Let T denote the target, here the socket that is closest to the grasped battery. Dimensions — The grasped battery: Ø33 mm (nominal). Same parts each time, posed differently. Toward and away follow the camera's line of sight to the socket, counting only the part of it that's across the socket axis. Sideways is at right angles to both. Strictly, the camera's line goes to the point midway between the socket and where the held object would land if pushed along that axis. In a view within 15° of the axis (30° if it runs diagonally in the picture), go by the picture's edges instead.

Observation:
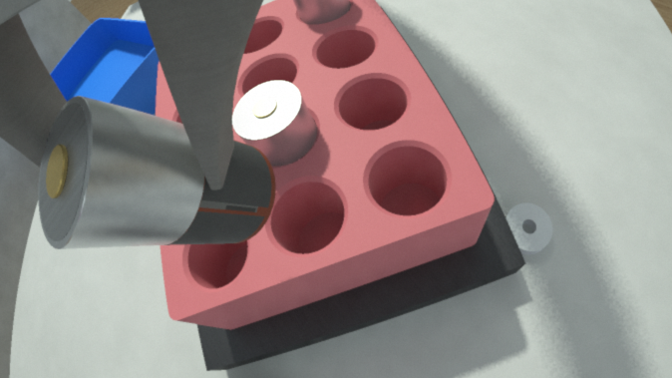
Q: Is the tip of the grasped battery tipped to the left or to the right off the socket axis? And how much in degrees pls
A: Right, 11.8 deg
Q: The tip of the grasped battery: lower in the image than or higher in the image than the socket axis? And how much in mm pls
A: Lower, 6.9 mm
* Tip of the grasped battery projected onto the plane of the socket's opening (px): (281, 232)
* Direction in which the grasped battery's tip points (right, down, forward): [0.39, -0.06, 0.92]

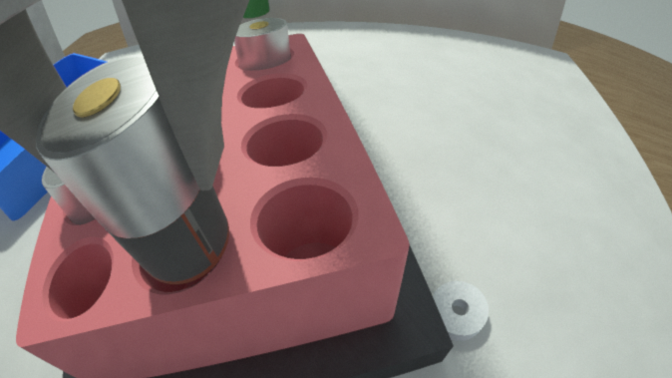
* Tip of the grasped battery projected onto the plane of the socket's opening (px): (188, 246)
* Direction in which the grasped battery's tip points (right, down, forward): [-0.06, 0.42, 0.91]

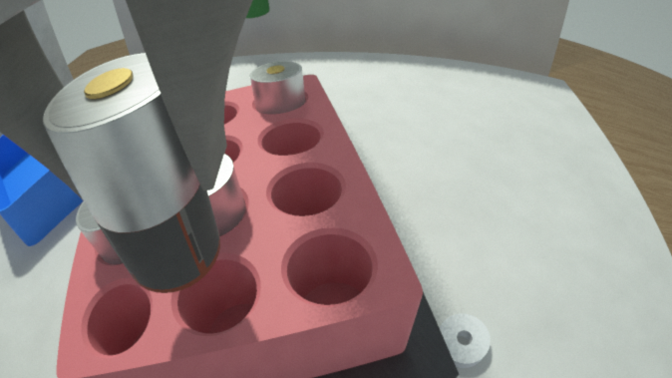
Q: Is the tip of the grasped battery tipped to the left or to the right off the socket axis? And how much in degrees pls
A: Left, 4.2 deg
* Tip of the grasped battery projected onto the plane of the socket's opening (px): (200, 292)
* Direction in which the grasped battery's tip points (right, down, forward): [-0.11, 0.54, 0.83]

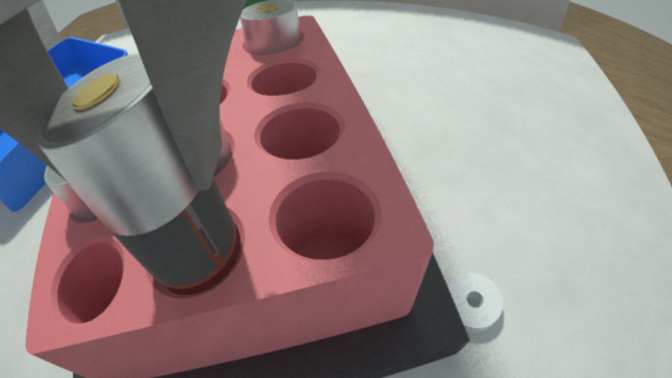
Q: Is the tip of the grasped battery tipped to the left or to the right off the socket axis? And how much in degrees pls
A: 0.0 deg
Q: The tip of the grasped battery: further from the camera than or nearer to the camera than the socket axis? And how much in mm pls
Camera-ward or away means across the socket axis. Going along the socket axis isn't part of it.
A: 0.0 mm
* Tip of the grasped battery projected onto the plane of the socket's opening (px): (192, 246)
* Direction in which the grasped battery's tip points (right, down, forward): [0.01, 0.48, 0.88]
